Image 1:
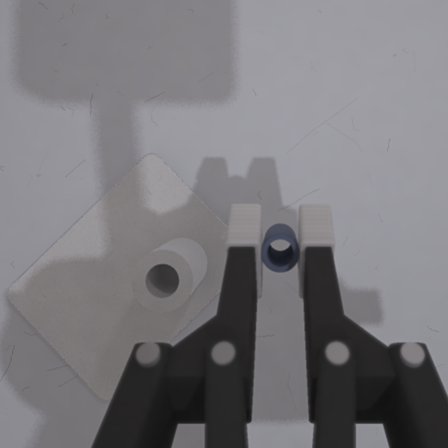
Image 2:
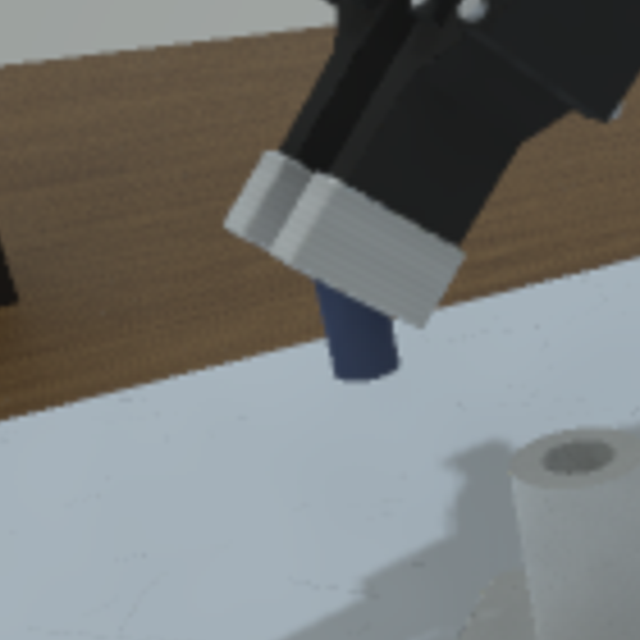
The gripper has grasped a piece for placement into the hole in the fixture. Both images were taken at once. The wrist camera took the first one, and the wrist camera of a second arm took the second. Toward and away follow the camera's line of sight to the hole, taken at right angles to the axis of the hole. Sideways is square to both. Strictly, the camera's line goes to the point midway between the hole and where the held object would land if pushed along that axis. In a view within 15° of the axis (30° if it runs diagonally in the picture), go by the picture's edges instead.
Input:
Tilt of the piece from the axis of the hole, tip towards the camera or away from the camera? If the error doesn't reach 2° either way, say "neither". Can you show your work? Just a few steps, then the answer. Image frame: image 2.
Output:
Tip at [367, 369]
10 mm back along its center line: [355, 312]
If it were straight, that would be at [355, 312]
The difference has a component of 0.0 px away from the camera
At about 2.08 px/mm, that's 0.0 / 2.08 = 0.0 mm
Its back end leans asin(0.0 / 10) = 0° that way
Answer: neither

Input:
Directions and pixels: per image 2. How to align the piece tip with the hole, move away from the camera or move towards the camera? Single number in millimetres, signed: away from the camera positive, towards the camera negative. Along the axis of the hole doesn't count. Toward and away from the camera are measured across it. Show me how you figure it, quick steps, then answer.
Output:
Image 2: tip at [367, 369], hole at [578, 457]
Image 1: tip at [280, 239], hole at [162, 280]
Let g be the gap along the axis, d the offset away from image 2's camera, and s the offset to the right in image 2
s ≈ -29.6 mm
In image 2 it looks 19.2 mm out along the axis: 0.9 g + 0.44 d + 0.03 s = 19.2
In image 1 it looks 15.1 mm across the axis (down is positive): 0.9 d + 0.43 s = 15.1
Solving: g = 7.2 mm, d = 30.9 mm
Answer: -30.9

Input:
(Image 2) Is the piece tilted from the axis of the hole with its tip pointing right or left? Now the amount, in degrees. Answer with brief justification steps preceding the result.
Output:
Tip at [367, 369]
10 mm back along its center line: [355, 312]
If it were straight, that would be at [355, 312]
The difference has a component of 0.0 px left
At about 6.6 px/mm, that's 0.0 / 6.6 = 0.0 mm
Its back end leans asin(0.0 / 10) = 0° that way
Answer: 0°
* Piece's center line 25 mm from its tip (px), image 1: [280, 251]
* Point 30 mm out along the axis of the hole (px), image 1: [135, 304]
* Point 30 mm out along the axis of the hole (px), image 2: [554, 275]
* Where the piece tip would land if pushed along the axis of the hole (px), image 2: [375, 409]
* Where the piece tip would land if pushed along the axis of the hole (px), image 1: [280, 236]
